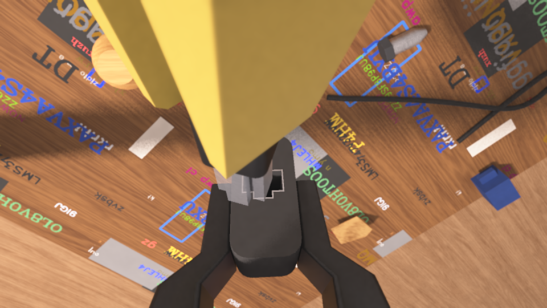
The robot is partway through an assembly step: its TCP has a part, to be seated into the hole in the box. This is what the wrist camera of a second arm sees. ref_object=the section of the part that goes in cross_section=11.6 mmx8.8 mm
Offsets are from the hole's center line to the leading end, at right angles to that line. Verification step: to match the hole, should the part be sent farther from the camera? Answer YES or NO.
YES

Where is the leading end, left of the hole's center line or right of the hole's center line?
Left

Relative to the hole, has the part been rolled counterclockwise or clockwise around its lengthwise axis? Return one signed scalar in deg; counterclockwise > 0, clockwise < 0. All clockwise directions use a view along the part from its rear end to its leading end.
-19
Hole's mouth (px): (262, 181)
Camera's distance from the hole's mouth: 10.0 cm
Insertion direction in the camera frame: [-0.01, 0.57, 0.82]
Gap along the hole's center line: 16.4 mm
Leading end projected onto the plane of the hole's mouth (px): (249, 212)
